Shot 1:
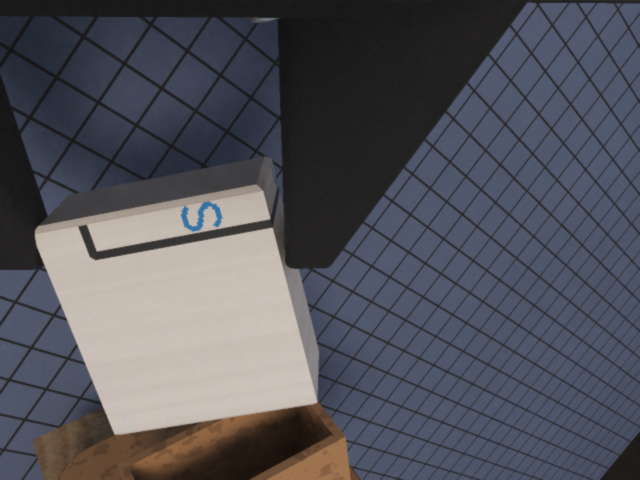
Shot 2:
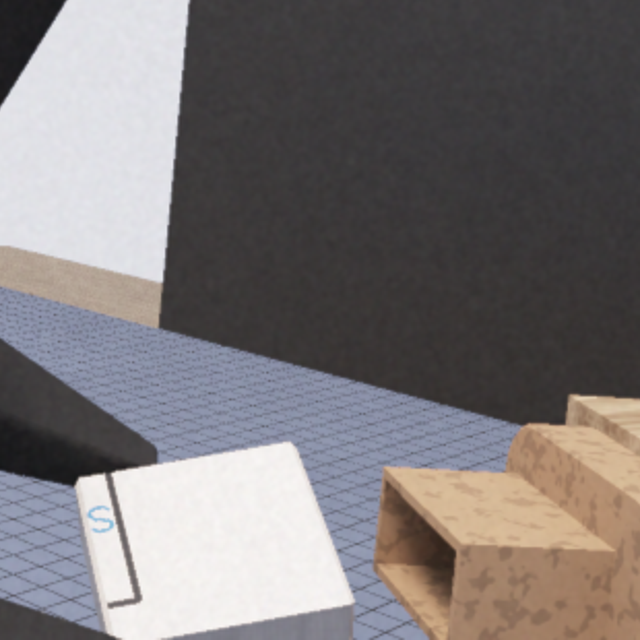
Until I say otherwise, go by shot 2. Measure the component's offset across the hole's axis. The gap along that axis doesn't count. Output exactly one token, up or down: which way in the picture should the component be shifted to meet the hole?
down
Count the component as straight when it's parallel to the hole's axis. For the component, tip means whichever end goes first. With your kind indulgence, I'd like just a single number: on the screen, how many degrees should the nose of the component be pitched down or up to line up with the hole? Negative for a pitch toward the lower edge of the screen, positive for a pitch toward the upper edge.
-12°
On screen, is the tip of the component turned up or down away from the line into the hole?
up
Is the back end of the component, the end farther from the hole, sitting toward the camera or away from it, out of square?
Away from it
